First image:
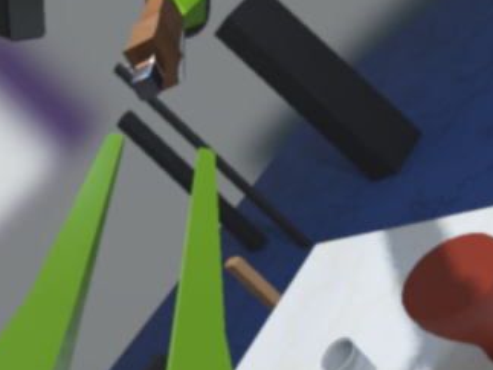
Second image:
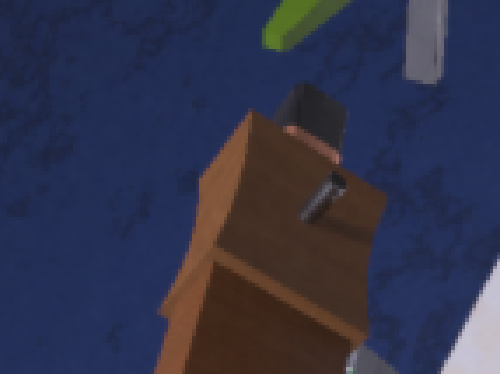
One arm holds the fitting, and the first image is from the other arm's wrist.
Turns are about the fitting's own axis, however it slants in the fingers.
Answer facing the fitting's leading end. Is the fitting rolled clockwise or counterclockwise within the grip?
Counterclockwise
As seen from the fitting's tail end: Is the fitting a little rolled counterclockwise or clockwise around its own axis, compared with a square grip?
Clockwise
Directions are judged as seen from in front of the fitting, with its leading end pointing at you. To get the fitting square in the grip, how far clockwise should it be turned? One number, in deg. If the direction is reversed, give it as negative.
27.4
